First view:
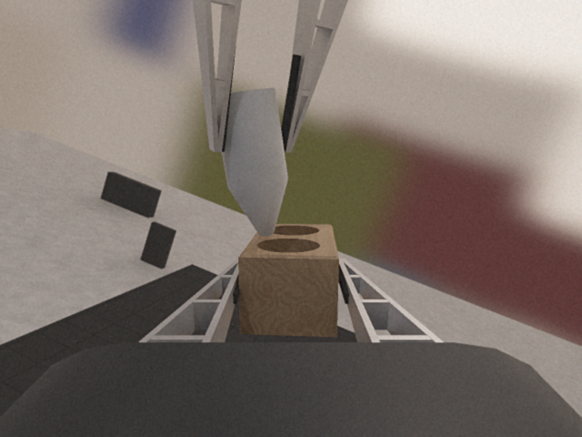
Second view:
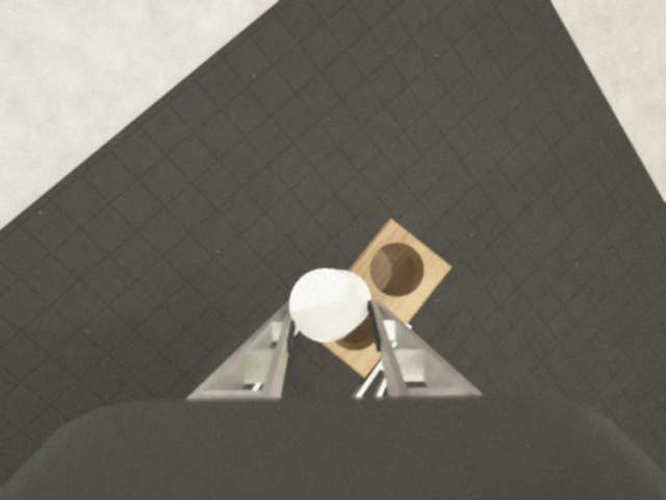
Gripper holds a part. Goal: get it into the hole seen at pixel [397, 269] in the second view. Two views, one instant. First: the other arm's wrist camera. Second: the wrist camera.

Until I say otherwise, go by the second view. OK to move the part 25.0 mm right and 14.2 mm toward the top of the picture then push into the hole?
Not yet. Swing the part's tail end 10° right, pivoting on its tip. Then make that move, and guide it straight in.
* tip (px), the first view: [266, 234]
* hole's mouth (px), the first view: [292, 230]
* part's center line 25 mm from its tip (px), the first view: [257, 180]
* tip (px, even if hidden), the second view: [348, 297]
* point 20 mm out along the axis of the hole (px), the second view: [402, 268]
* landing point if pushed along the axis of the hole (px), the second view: [348, 297]
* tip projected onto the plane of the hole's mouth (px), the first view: [266, 240]
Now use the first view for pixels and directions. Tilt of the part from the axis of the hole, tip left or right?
right
